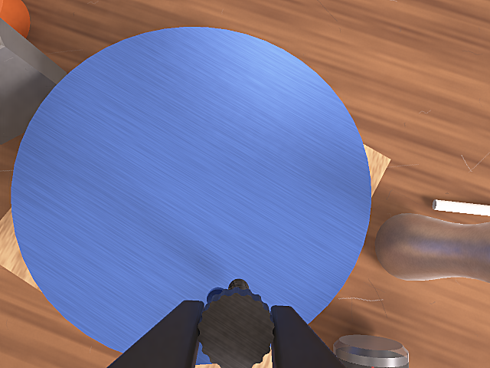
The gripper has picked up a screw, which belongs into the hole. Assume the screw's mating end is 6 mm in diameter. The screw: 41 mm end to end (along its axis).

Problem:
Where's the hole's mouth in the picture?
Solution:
(217, 298)
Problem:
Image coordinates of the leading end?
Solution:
(238, 288)
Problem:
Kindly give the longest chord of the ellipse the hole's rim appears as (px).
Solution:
23
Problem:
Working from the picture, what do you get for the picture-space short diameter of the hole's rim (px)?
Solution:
22
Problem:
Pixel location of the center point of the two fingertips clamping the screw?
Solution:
(237, 312)
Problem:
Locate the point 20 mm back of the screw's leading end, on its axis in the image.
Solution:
(237, 305)
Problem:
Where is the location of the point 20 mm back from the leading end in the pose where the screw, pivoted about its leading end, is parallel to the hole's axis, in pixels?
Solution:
(244, 280)
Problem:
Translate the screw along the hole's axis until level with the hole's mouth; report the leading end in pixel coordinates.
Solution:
(237, 290)
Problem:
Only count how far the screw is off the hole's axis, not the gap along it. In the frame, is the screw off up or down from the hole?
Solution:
up
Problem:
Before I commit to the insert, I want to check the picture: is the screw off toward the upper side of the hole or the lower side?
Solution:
It's off toward the upper side in the picture.
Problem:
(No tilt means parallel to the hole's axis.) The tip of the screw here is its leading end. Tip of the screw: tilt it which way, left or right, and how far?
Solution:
4° to the left
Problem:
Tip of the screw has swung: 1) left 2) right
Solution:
2
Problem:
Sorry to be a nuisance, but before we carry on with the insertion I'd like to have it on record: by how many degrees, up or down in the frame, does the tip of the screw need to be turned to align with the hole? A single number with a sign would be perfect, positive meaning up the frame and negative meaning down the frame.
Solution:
-16°
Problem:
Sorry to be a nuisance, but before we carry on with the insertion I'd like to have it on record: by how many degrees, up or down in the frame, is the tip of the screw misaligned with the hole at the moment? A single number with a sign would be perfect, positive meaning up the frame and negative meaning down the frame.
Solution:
+16°
